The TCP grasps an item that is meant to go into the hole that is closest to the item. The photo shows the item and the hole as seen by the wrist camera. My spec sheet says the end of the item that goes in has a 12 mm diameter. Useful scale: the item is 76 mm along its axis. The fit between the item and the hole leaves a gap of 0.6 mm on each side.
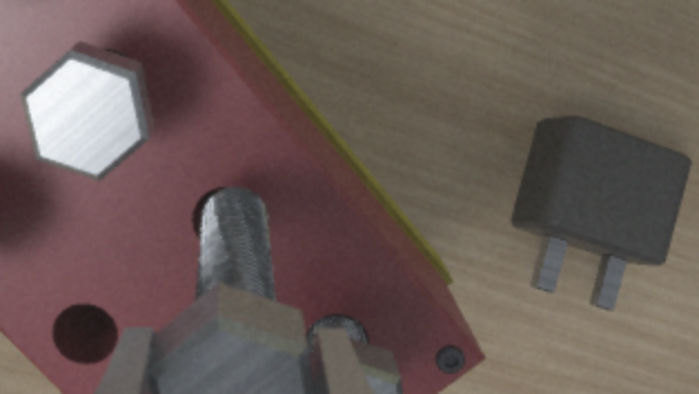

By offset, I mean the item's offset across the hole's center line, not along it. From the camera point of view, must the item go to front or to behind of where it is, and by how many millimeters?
To behind, 4.0 mm
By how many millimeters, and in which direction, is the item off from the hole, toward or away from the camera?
4.0 mm toward the camera
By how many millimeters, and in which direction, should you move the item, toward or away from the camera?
4.0 mm away from the camera
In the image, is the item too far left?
No
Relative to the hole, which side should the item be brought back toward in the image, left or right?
Left
